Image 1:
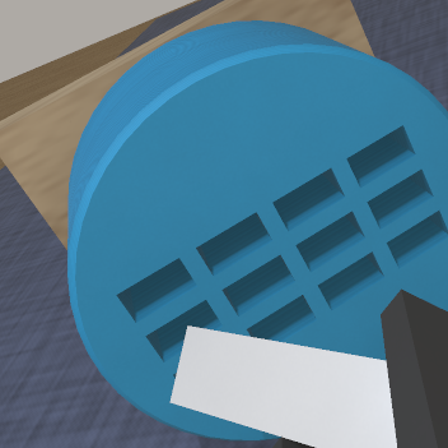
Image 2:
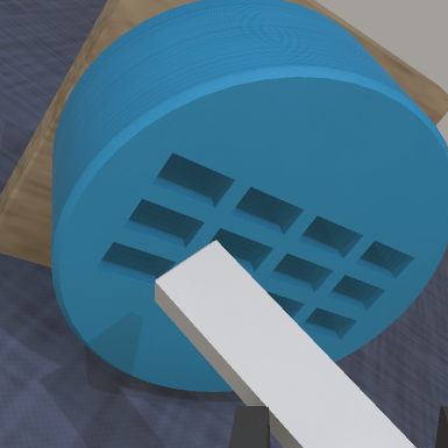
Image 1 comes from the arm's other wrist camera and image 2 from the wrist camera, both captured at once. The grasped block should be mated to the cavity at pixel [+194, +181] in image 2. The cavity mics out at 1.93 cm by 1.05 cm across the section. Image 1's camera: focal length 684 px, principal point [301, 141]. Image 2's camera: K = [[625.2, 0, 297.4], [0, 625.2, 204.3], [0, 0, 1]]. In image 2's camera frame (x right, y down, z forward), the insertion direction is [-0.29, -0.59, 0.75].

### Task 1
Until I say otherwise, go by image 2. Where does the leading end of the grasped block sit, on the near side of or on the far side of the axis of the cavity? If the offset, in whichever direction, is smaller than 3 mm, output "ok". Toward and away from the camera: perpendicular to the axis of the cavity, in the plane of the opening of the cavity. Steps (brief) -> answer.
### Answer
Image 2: tip at [184, 268], cavity at [194, 181]
Image 1: tip at [192, 365], cavity at [157, 290]
Let g be the gap along the axis, d the offset away from image 2's camera, and s the offset to the right in image 2
s ≈ -7.9 mm
In image 2 it looks 19.7 mm out along the axis: 0.58 g + 0.81 d + 0.03 s = 19.7
In image 1 it looks 4.0 mm across the axis (right is positive): 0.86 d + 0.51 s = 4.0
Solving: g = 21.3 mm, d = 9.3 mm
=> far side
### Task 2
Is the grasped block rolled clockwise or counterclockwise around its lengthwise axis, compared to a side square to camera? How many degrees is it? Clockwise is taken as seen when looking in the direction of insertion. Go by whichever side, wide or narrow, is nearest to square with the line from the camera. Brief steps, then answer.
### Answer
Across its tip, its midline runs from [155, 288] to [212, 250]
Square to the camera, that would run from [157, 293] to [211, 244]
So it's rolled about 22° clockwise
=> 22° clockwise
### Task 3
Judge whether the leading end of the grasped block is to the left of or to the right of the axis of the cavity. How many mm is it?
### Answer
7.9 mm left
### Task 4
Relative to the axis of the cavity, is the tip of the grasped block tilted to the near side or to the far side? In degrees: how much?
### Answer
24° to the near side
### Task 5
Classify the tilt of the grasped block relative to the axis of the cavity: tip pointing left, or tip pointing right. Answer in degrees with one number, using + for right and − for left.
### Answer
-26
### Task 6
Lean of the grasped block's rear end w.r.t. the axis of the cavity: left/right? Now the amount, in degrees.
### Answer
26° right
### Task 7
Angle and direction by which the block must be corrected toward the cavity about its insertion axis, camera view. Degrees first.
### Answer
35° clockwise
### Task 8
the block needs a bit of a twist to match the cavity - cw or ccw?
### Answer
cw
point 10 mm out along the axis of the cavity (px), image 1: [162, 308]
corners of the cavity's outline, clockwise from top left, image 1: [116, 295], [179, 257], [197, 286], [136, 323]
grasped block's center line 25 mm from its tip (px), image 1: [260, 381]
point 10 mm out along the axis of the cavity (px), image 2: [201, 204]
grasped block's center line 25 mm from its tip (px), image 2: [252, 343]
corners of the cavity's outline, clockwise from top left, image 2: [172, 152], [235, 179], [214, 208], [151, 184]
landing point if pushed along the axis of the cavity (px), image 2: [172, 216]
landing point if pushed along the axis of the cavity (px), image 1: [180, 321]
